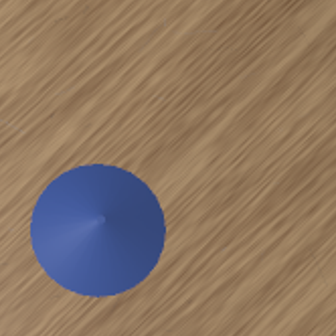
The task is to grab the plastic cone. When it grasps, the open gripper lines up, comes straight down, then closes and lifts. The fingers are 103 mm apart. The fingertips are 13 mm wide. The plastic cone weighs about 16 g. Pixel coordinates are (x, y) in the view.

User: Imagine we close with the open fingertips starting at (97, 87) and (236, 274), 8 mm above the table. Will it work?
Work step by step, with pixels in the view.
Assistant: Way in: clear.
Between the pads: nothing. They close 8 mm short of it.
Answer: No.
